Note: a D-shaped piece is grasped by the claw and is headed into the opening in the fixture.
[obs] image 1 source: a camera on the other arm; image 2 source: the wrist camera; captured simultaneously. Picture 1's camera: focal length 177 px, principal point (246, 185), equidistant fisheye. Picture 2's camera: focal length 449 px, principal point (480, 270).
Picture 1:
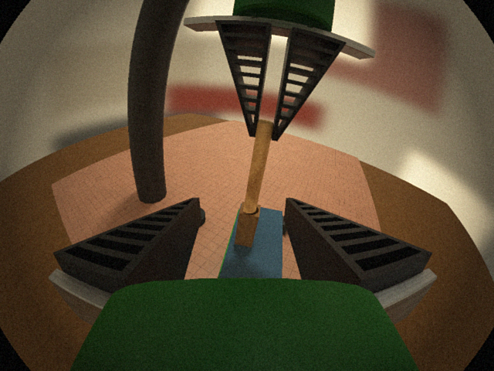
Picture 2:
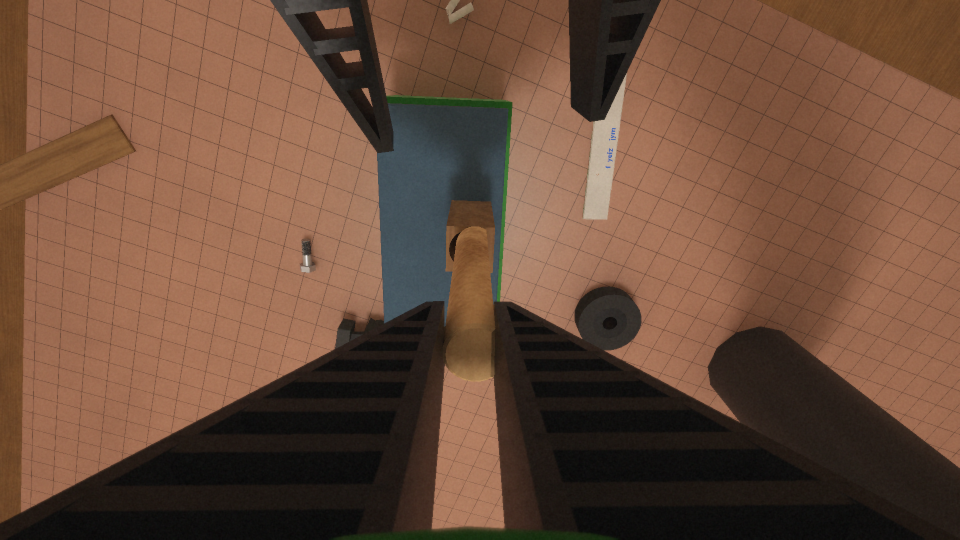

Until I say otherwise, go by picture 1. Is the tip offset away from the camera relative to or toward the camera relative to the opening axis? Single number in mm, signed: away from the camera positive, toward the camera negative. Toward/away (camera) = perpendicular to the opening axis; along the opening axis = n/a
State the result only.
-3

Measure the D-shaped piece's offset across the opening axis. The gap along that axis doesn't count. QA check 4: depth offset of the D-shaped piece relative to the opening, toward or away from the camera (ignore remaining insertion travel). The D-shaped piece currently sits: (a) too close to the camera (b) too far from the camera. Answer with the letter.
a

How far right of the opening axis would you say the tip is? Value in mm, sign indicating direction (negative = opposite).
-2

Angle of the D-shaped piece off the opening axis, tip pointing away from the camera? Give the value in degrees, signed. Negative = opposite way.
1
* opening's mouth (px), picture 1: (250, 209)
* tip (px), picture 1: (248, 208)
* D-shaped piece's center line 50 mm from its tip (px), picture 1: (257, 160)
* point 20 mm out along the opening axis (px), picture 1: (253, 191)
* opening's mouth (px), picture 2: (469, 249)
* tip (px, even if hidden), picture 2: (475, 244)
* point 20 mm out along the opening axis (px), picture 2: (469, 268)
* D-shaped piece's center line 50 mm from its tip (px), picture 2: (475, 295)
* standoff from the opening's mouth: 2 mm
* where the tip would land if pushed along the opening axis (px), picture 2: (475, 242)
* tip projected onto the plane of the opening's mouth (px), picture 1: (247, 210)

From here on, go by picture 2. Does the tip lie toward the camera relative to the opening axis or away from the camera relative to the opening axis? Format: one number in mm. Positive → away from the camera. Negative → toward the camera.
-3

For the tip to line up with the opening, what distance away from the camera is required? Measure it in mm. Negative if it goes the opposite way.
3
